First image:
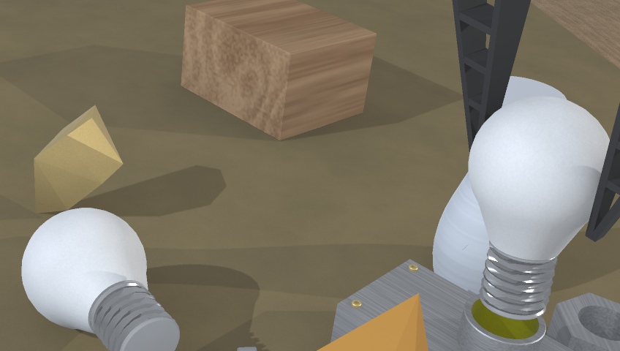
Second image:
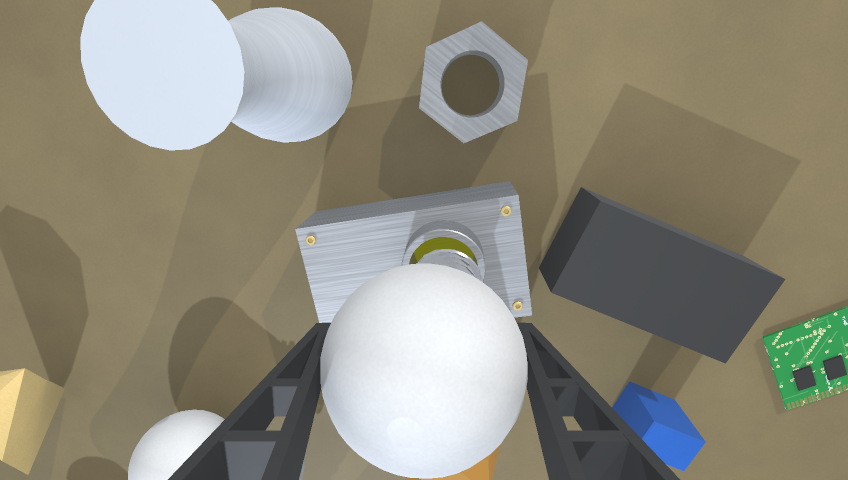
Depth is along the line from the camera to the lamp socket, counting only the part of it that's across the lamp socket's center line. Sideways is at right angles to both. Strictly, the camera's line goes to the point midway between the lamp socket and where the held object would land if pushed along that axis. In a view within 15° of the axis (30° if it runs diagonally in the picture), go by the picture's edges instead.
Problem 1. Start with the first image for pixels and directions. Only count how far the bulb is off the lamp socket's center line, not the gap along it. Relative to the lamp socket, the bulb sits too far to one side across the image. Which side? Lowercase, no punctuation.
right
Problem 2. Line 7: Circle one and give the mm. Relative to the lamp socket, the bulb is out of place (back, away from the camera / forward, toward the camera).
Forward, toward the camera, 1.6 mm
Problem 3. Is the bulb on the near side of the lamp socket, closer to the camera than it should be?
Yes
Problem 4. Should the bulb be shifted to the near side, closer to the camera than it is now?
No
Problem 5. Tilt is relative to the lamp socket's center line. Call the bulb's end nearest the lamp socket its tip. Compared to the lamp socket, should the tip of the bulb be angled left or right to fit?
Left.
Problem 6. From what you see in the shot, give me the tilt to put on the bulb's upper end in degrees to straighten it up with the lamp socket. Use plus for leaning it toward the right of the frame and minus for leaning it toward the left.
4°
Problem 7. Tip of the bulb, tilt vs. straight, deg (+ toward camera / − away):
3°
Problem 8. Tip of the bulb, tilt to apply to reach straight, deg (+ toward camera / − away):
-3°
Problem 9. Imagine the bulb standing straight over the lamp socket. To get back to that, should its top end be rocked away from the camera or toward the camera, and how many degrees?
Toward the camera, 3 degrees.
